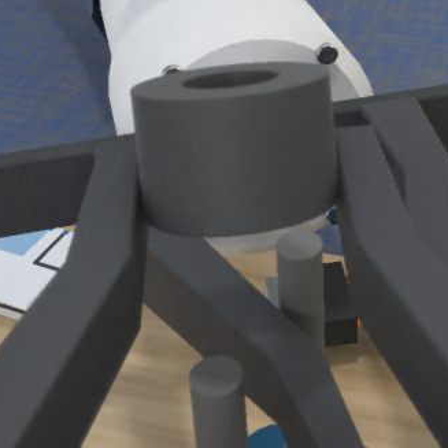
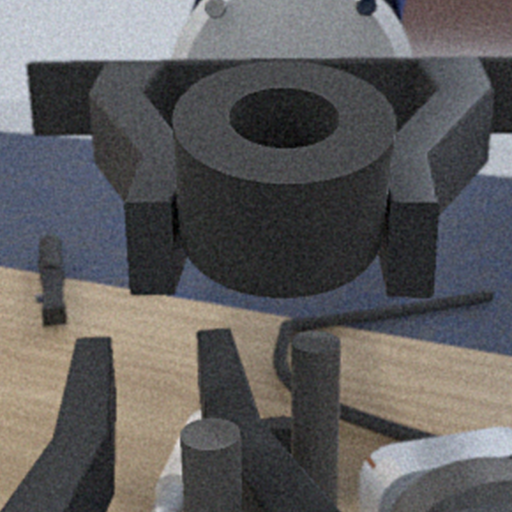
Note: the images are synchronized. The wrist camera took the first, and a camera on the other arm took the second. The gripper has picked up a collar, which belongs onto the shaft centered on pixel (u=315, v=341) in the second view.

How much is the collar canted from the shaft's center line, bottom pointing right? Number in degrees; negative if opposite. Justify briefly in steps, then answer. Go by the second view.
Bottom at (280, 229)
10 mm back along its center line: (282, 167)
If it were straight, that would be at (279, 155)
The difference has a component of 3.0 px right
At about 8.01 px/mm, that's 3.0 / 8.01 = 0.4 mm
Its upper end leans asin(0.4 / 10) = 2° that way, so its bottom points left
Final answer: -2
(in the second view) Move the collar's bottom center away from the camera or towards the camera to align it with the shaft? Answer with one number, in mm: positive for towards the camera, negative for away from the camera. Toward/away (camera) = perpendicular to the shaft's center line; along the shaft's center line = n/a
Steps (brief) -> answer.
The second view: bottom at (280, 229), shaft at (315, 341)
The first view: bottom at (243, 205), shaft at (216, 375)
Let g be the gap along the axis, d the offset away from the second view's camera, and s the offset to the right in the second view
s ≈ -5.0 mm
In the second view it looks 14.4 mm out along the axis: 0.9 g + 0.44 d + 0.01 s = 14.4
In the first view it looks 21.3 mm out along the axis: 0.7 g - 0.72 d + 0.04 s = 21.3
Solving: g = 20.8 mm, d = -9.7 mm
Final answer: -9.7
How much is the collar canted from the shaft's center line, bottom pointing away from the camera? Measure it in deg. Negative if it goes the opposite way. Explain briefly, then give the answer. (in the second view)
If it were straight, the collar would be seen about 71° from end-on
It's seen about 50° from end-on
Its upper end leans 71 - 50 = 21° towards the camera, so its bottom points away from the camera
Final answer: 21
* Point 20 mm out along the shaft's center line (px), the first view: (206, 260)
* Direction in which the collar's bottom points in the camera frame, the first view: [0.08, 0.99, 0.13]
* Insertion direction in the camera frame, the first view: [0.01, 0.88, 0.48]
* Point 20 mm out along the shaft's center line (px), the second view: (317, 212)
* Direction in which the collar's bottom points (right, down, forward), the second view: [0.00, 0.75, 0.66]
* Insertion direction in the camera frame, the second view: [0.02, 0.94, 0.34]
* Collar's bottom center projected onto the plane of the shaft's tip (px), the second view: (280, 372)
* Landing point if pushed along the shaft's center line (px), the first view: (250, 321)
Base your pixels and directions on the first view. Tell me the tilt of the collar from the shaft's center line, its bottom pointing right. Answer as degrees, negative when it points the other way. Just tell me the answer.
1
